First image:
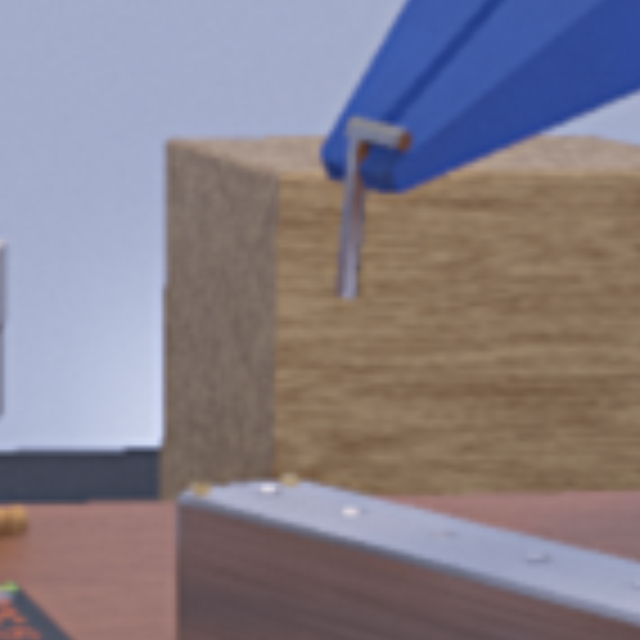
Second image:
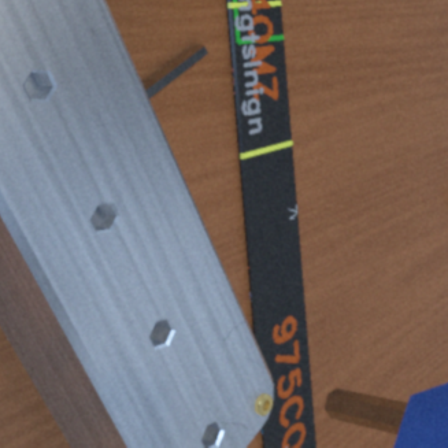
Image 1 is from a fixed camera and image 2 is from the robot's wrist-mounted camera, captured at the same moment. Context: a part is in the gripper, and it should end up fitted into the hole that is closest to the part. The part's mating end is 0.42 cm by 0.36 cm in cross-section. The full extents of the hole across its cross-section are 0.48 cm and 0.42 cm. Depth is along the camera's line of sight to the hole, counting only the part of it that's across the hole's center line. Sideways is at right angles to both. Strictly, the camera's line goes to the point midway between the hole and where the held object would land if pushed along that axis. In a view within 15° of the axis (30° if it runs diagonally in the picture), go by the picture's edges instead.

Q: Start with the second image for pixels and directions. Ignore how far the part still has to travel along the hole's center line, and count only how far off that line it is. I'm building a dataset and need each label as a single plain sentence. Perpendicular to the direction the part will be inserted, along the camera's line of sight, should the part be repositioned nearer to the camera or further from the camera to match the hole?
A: It should be repositioned nearer to the camera.

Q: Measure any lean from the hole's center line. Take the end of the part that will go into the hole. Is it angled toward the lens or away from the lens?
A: Away from the lens

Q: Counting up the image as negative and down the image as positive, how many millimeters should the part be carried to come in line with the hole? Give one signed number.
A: -1.4 mm

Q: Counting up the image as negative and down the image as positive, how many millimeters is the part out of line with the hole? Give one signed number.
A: +1.4 mm

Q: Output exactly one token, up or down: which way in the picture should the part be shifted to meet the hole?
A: up

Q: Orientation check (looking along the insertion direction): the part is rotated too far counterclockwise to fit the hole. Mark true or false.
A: True

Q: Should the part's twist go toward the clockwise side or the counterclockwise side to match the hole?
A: clockwise

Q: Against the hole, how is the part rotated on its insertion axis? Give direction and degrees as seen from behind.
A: Anticlockwise 8.4°

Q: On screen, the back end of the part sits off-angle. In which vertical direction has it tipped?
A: Up

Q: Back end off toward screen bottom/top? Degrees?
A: Toward screen top, 4.6°
